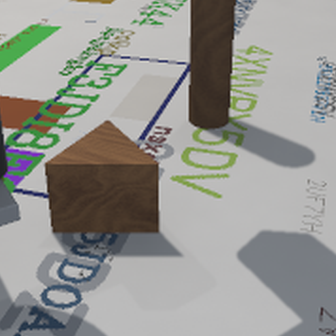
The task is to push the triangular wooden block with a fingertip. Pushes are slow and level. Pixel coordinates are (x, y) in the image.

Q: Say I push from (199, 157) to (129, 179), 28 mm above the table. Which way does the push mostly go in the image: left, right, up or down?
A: left

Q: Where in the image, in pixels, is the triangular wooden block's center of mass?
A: (105, 182)

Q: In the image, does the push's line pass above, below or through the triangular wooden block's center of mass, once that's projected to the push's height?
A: Below it

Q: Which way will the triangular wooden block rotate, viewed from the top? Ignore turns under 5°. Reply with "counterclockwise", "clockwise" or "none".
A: clockwise
